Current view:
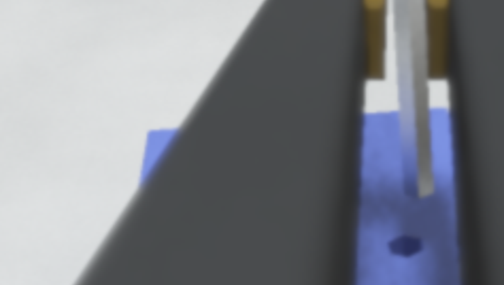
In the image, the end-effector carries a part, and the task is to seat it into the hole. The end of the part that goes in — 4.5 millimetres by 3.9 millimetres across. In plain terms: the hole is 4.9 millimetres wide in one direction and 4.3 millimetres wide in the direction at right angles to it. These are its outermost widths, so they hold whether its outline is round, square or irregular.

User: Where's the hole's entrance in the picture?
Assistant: x=405, y=244
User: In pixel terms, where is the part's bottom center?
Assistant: x=418, y=189
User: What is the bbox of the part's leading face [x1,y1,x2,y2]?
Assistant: [403, 180, 434, 199]
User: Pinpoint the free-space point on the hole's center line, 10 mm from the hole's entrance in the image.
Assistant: x=404, y=180
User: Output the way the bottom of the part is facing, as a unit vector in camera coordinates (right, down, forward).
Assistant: [0.04, 0.93, 0.37]
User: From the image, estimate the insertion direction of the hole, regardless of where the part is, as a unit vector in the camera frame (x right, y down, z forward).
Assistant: [0.00, 0.93, 0.37]
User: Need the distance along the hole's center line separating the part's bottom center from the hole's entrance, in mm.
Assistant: 8 mm
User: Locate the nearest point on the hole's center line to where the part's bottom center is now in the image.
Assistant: x=404, y=190
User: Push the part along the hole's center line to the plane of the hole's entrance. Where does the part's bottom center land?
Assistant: x=419, y=244
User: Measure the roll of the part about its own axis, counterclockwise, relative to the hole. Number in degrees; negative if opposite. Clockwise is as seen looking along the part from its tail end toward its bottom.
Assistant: -7
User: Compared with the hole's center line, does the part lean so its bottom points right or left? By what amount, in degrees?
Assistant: right, 2°
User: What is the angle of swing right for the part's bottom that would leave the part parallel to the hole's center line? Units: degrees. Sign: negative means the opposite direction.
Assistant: -2
